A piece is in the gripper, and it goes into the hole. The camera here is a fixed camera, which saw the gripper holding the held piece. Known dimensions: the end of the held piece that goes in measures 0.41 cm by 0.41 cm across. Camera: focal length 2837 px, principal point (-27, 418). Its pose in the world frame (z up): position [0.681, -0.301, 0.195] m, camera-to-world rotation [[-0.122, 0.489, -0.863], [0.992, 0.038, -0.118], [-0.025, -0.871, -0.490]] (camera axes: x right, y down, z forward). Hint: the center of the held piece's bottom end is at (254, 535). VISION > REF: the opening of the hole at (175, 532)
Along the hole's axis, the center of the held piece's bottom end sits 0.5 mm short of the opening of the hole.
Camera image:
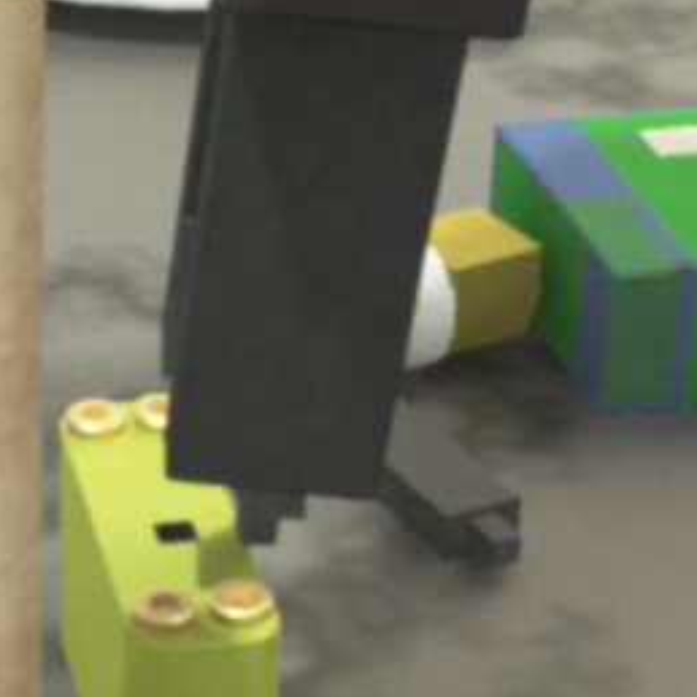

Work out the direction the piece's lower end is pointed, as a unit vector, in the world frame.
[-0.03, -0.12, -0.99]
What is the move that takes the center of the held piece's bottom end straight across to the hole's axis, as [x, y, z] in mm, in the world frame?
[-0.7, -8.6, 0.0]
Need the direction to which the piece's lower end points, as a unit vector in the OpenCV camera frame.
[-0.09, 0.84, 0.53]
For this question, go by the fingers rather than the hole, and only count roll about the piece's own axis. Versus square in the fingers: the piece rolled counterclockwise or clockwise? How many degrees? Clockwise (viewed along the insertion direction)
Can't tell exactly from this view: probably between 11° clockwise and 22° counterclockwise. A closer look or another angle would help.
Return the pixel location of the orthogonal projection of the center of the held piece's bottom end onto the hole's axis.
(175, 528)
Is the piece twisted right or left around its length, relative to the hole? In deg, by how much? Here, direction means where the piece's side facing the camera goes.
Unclear from this view: somewhere between 5° left and 28° right. A closer look or another angle would help.
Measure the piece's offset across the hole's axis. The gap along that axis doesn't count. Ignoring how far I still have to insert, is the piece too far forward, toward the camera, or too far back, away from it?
It's too far forward.
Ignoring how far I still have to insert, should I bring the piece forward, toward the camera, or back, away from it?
I should bring it back.
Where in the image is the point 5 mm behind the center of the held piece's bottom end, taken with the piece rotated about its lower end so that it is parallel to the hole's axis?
(255, 496)
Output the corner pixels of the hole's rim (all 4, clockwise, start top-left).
(150, 523), (192, 519), (200, 541), (159, 545)
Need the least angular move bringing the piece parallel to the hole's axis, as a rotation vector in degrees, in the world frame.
[7, -2, 0]
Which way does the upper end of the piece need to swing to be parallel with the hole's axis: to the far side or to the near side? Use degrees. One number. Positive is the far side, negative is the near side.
2
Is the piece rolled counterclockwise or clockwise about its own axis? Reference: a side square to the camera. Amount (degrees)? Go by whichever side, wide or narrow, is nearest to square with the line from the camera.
Hard to tell from this view: somewhere between 13° counterclockwise and 46° counterclockwise. I'd look again from closer, or from another side.
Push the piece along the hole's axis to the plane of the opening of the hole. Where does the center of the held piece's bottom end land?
(254, 539)
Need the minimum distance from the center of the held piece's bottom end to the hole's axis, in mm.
8.7
